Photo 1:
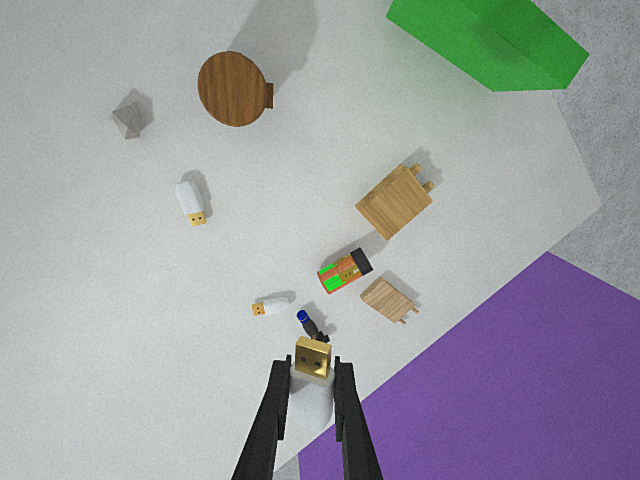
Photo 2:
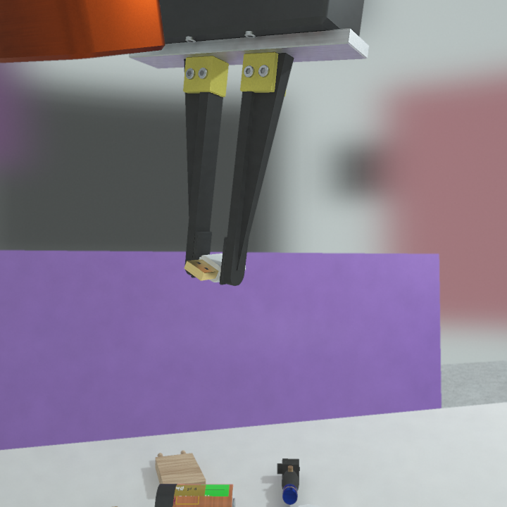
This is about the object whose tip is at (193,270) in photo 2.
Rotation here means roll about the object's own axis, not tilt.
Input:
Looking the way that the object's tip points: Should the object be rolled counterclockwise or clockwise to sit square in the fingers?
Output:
Clockwise
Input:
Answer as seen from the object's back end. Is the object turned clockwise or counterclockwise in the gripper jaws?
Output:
Counterclockwise
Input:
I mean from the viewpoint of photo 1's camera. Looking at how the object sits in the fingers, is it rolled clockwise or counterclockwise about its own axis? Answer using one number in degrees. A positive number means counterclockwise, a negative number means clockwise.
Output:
-19.9
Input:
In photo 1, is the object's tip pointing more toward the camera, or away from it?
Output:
Toward
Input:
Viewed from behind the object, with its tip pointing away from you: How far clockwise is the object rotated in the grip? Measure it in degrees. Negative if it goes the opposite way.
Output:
-19.9
